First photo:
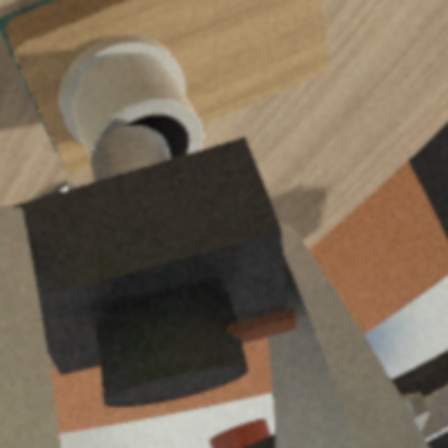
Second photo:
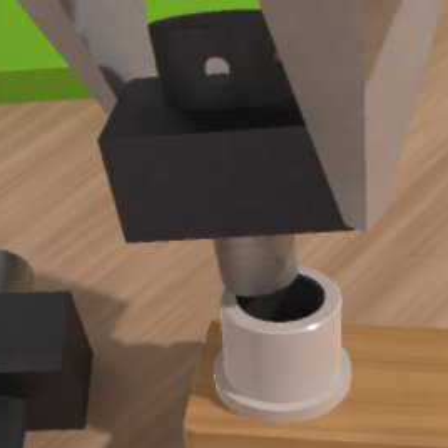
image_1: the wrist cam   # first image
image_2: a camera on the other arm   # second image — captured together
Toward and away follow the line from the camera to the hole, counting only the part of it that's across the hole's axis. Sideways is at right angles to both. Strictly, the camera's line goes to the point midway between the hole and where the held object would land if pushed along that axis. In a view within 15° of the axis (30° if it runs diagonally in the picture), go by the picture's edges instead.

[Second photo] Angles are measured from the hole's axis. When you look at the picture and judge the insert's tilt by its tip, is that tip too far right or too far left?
The tip is too far right.
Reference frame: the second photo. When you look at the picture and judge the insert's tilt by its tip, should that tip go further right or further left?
The tip should go further left.
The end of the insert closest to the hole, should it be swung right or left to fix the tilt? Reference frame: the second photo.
It should be swung left.
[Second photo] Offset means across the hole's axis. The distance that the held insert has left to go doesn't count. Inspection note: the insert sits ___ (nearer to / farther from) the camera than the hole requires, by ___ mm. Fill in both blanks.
Farther from, 3 mm
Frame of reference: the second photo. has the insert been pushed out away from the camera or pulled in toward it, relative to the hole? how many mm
pushed out away from the camera, 3 mm
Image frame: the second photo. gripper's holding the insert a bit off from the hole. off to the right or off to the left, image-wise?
to the left
